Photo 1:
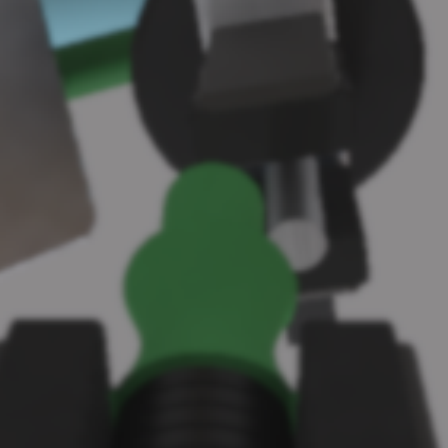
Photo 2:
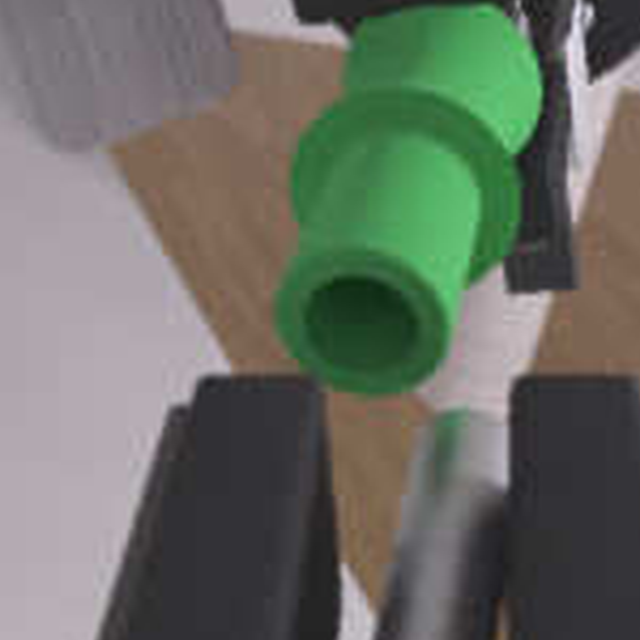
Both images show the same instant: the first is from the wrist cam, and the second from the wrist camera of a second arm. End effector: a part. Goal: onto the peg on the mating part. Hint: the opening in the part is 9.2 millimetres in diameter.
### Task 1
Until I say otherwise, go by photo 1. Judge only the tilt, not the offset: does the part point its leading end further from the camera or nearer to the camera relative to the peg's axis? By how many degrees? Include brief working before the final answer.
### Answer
If it were straight, the part would be seen about 29° from end-on
It's seen about 29° from end-on
Its back end leans 29 - 29 = 0°
Answer: 0°
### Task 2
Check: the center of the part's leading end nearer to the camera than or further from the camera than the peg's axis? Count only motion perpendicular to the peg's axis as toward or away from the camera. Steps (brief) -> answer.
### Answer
Photo 1: leading end at (213, 208), peg at (296, 245)
Photo 2: leading end at (361, 326), peg at (468, 449)
Let g be the gap along the axis, d the offset away from photo 1's camera, and s the offset to the right in photo 1
s ≈ -11.8 mm
In photo 1 it looks -6.2 mm out along the axis: 0.52 g + 0.85 d + 0.07 s = -6.2
In photo 2 it looks -9.8 mm across the axis (right is positive): 0.96 d + 0.27 s = -9.8
Solving: g = 0.9 mm, d = -6.9 mm
Answer: Nearer
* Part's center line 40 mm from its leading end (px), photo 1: (205, 396)
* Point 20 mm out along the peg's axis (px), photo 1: (303, 327)
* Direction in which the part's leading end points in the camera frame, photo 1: [-0.02, -0.63, 0.78]
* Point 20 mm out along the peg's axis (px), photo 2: (492, 315)
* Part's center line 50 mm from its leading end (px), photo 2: (445, 75)
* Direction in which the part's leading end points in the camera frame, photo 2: [-0.12, 0.61, -0.78]
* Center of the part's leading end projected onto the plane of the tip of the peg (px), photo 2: (358, 334)
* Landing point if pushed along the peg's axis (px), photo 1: (213, 204)
